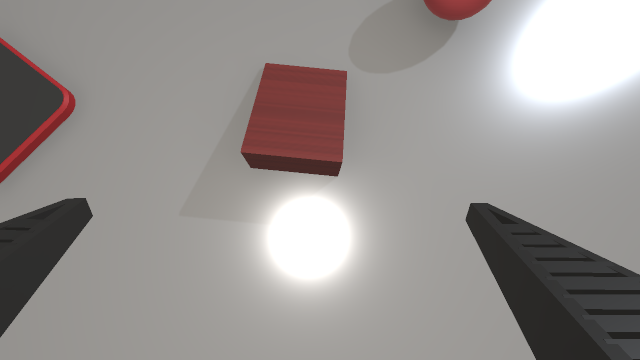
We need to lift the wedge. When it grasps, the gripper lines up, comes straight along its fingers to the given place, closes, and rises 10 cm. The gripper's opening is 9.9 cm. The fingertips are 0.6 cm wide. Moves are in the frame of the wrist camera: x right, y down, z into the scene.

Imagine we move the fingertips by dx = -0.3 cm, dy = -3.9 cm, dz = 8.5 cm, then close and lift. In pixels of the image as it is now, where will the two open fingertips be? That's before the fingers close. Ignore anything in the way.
(198, 117) and (390, 120)

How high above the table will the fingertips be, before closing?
1.5 cm

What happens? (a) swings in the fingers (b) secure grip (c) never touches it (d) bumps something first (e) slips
b
